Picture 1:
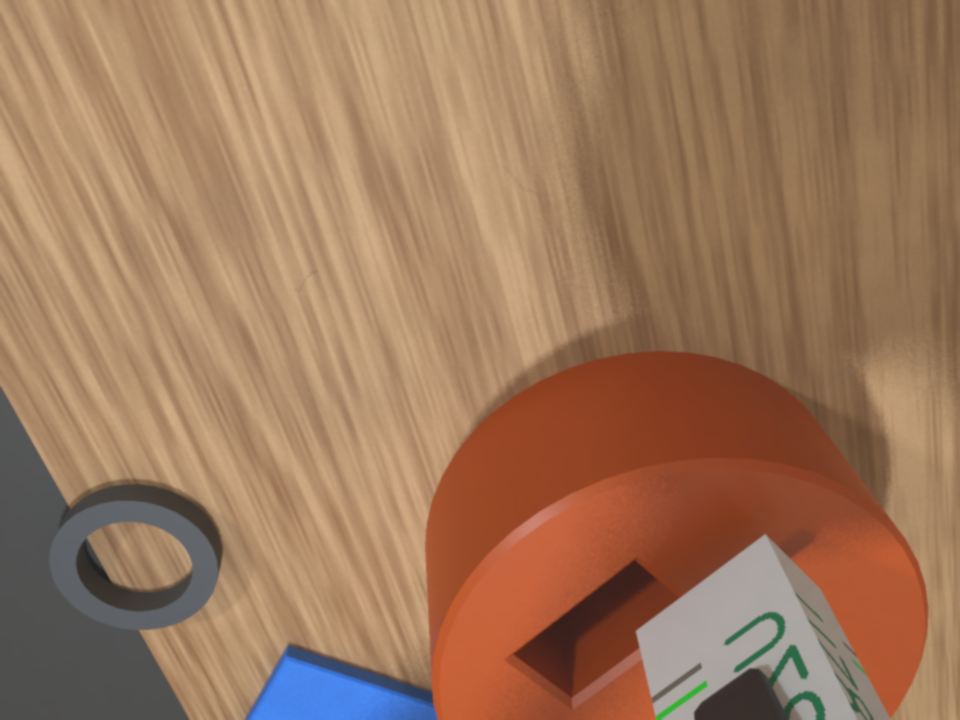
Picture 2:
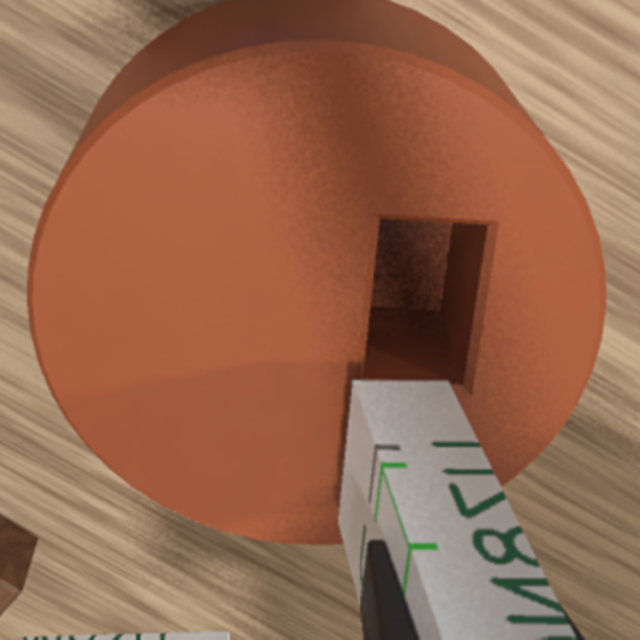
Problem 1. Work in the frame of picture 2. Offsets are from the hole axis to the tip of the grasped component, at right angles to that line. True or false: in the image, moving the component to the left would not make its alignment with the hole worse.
False
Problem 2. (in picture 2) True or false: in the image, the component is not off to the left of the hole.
False
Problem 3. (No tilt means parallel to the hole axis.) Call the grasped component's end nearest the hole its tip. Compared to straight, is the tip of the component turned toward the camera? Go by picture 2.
Yes
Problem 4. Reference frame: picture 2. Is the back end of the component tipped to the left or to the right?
right
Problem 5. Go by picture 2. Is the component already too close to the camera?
No
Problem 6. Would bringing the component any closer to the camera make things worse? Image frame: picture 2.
No
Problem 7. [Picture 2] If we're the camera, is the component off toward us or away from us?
away from us
